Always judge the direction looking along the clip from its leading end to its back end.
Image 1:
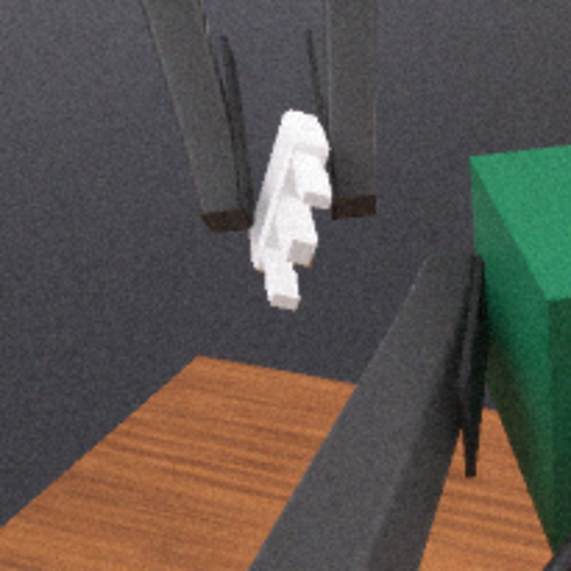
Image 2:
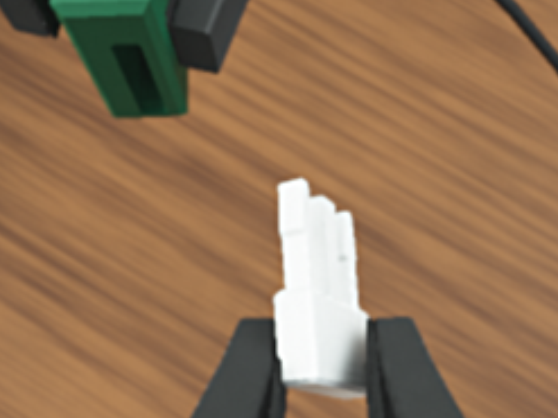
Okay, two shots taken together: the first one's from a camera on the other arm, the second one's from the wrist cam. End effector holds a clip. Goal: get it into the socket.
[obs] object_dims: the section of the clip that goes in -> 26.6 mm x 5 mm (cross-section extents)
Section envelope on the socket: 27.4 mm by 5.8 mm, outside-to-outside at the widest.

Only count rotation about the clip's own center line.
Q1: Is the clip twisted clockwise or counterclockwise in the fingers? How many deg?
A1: Clockwise, 24°
